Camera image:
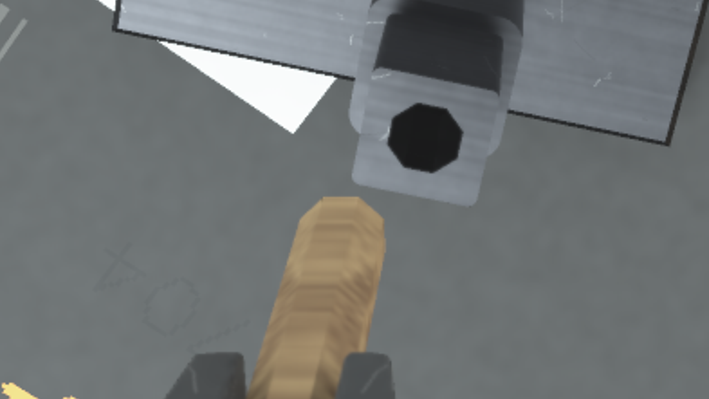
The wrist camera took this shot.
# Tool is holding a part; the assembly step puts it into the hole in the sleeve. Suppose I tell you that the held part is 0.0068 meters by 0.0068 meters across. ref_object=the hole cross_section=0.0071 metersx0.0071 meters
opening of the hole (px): (425, 138)
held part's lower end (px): (343, 233)
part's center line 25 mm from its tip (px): (304, 389)
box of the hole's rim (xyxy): [387, 103, 462, 172]
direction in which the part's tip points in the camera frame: [0.00, -0.38, 0.93]
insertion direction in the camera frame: [0.00, -0.38, 0.93]
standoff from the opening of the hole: 29 mm
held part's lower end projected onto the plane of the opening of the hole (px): (375, 102)

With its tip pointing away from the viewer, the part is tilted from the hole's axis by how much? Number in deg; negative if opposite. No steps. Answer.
0

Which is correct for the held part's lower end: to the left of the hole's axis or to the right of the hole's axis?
left

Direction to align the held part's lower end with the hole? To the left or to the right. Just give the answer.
right

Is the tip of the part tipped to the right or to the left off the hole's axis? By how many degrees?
0°

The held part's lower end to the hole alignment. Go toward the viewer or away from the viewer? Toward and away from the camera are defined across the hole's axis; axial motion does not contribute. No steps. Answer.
away
